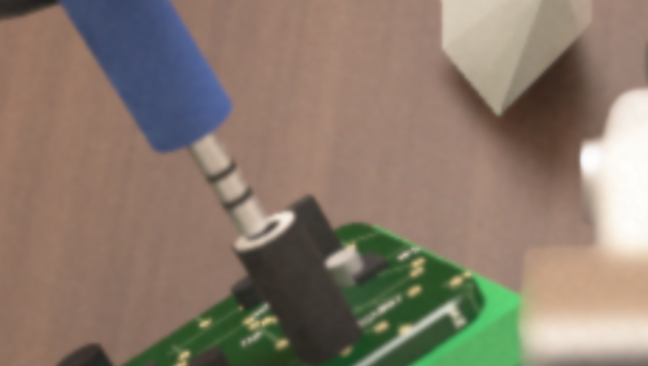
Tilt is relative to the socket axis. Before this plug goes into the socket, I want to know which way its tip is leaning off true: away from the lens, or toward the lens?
Away from the lens
